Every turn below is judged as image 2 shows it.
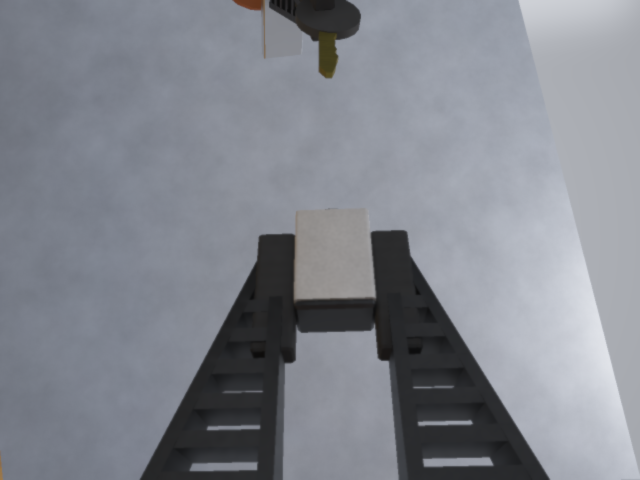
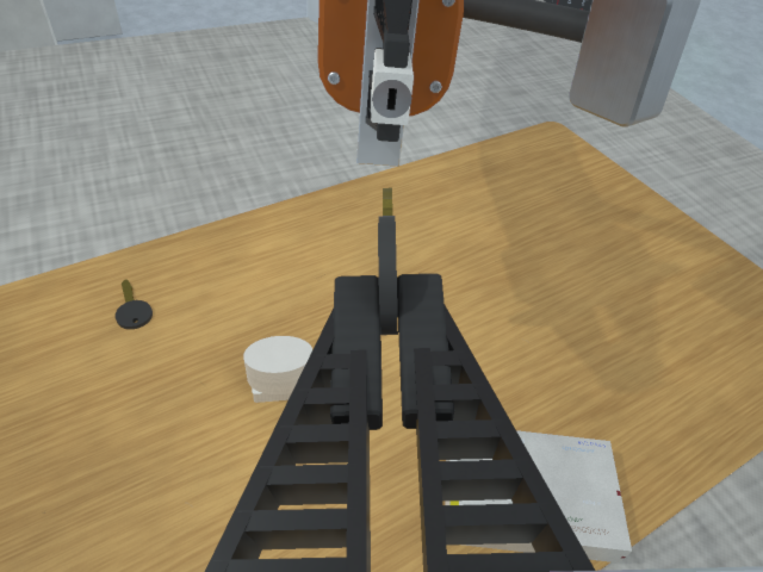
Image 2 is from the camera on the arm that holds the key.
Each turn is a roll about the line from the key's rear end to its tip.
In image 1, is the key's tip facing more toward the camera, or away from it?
toward
